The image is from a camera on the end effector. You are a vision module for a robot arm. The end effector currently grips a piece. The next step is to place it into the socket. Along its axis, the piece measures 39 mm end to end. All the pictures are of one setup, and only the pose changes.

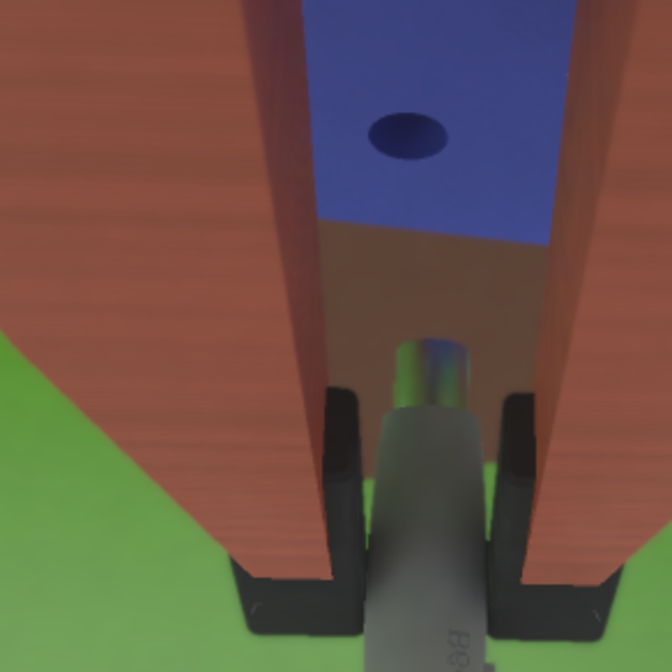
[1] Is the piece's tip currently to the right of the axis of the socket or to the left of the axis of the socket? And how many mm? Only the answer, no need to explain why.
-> 2.6 mm right
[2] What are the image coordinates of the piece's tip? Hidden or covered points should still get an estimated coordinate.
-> x=432, y=350
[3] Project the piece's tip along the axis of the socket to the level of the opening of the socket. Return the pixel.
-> x=438, y=133

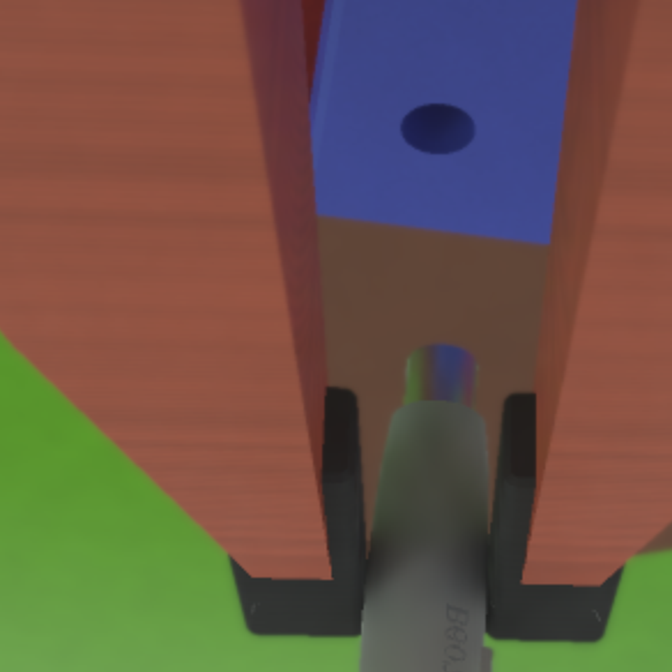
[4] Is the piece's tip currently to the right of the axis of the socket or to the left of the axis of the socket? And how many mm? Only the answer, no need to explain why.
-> 0.8 mm right
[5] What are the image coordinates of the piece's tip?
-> x=442, y=362
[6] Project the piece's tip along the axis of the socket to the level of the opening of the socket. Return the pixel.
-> x=447, y=117

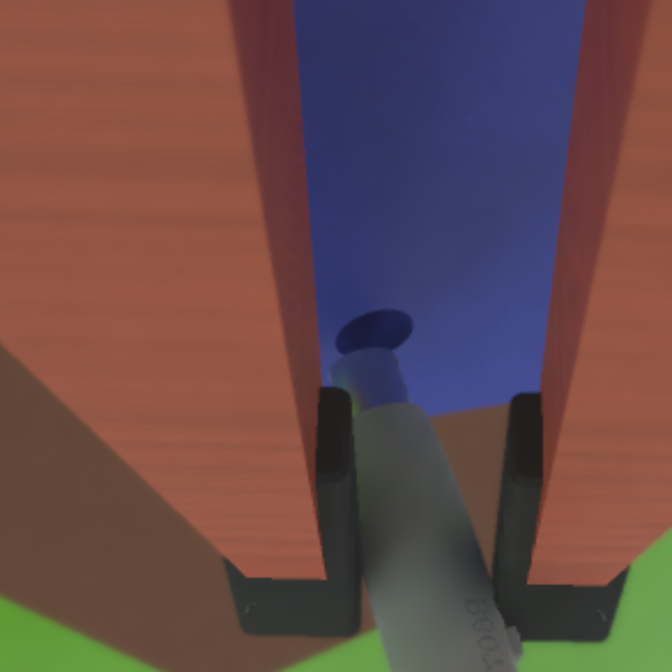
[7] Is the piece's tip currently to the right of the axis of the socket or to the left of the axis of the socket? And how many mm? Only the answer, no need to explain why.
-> 1.8 mm left
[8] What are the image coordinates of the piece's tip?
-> x=362, y=365
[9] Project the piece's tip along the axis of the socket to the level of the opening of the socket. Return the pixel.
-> x=354, y=341

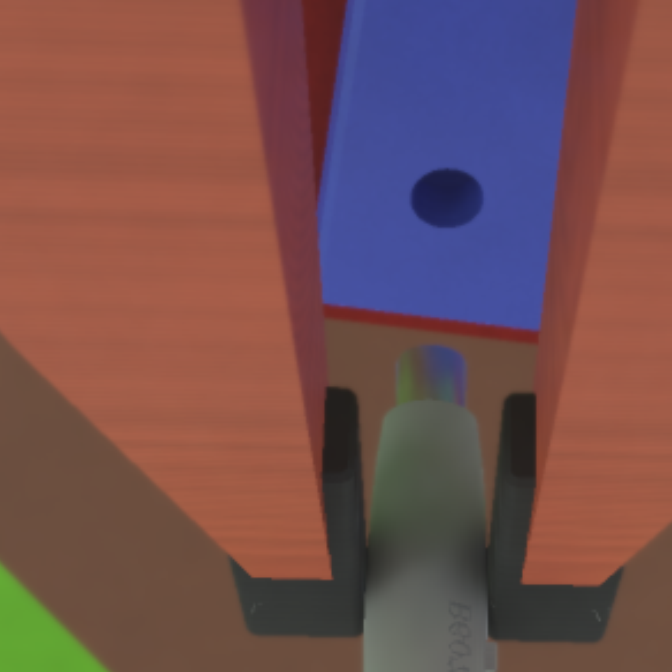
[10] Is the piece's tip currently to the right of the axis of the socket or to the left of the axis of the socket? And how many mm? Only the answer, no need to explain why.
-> 1.8 mm left
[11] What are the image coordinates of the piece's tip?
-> x=431, y=363
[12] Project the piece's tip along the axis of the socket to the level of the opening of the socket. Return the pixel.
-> x=427, y=191
